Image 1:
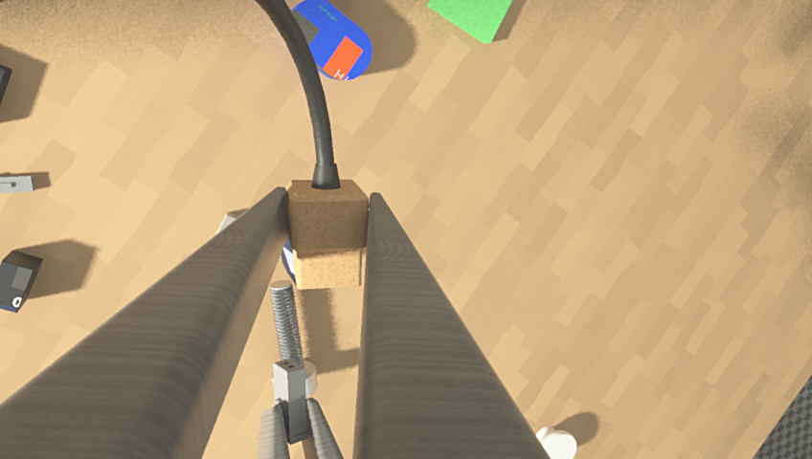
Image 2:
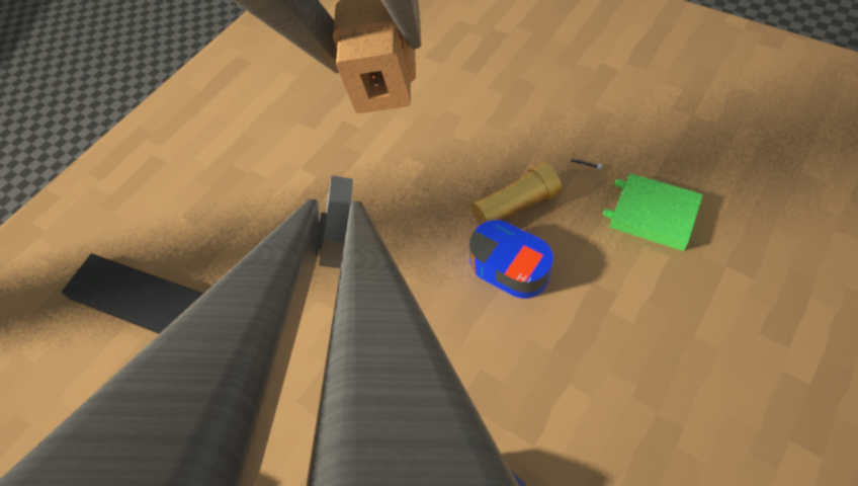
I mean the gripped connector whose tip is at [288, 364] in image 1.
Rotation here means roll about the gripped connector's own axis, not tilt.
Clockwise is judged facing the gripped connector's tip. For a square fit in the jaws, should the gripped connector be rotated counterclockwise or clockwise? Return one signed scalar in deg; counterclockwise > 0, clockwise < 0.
-8.5
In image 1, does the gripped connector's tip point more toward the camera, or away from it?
toward
